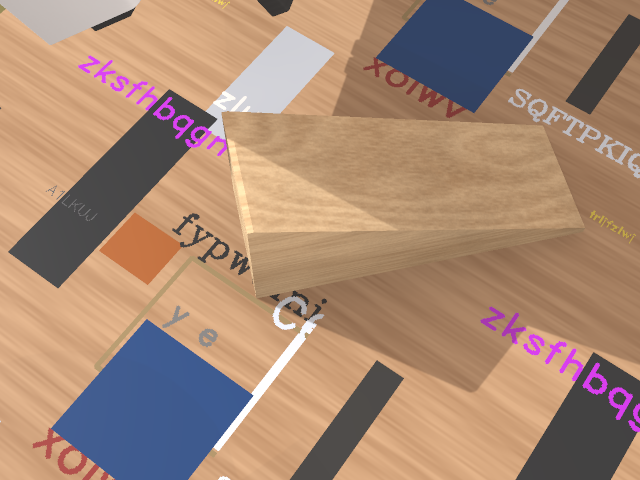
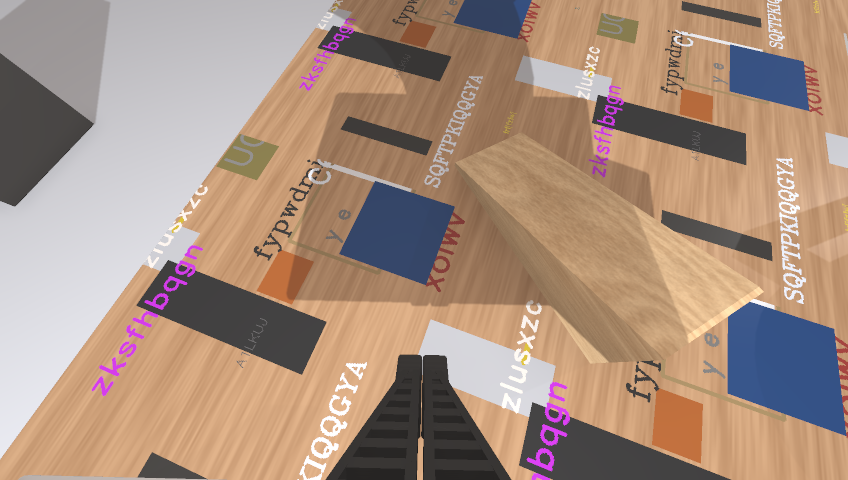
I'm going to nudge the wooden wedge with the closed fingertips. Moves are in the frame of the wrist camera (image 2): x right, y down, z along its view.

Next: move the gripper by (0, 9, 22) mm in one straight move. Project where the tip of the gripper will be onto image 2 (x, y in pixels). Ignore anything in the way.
(422, 365)

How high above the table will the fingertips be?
-3 mm

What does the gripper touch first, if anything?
The table

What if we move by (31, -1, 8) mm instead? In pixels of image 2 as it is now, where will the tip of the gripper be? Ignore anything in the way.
(500, 355)
